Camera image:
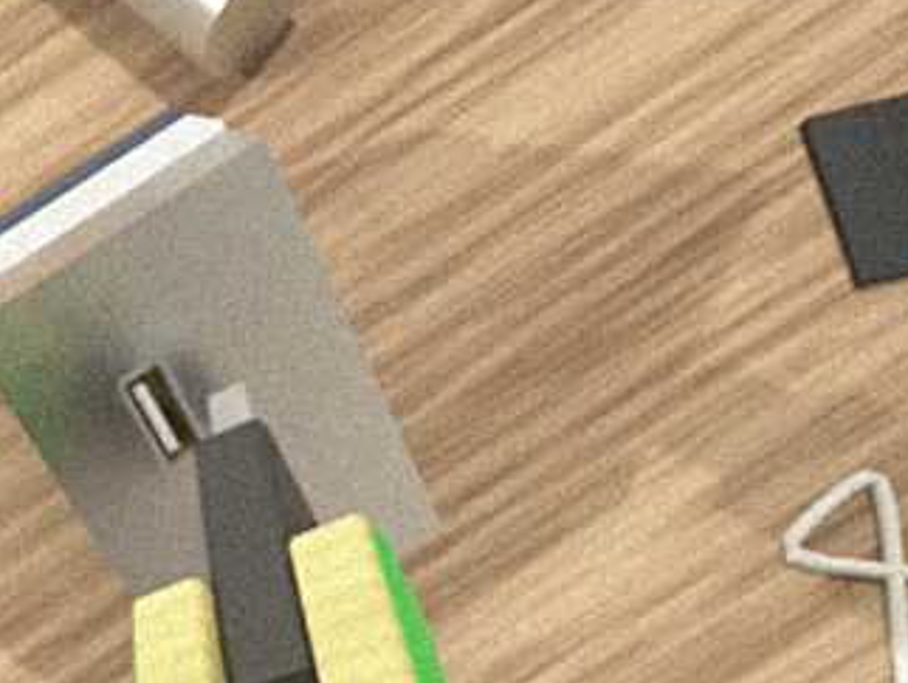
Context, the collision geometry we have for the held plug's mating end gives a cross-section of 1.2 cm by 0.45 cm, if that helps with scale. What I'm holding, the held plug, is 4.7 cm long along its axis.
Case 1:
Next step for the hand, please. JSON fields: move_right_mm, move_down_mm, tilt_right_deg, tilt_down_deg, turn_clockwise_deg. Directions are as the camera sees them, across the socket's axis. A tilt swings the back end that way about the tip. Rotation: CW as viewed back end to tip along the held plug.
{"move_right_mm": -7.2, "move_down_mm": 0.8, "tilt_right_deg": 11, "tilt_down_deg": -15, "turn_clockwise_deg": 0}
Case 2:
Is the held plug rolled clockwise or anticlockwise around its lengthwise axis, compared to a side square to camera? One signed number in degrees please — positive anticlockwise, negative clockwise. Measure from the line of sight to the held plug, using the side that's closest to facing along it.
+14
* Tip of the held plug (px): [246, 428]
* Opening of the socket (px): [164, 416]
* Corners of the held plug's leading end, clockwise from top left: [206, 396], [243, 380], [284, 458], [248, 473]
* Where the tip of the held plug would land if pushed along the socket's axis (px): [221, 406]
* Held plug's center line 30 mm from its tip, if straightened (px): [359, 531]
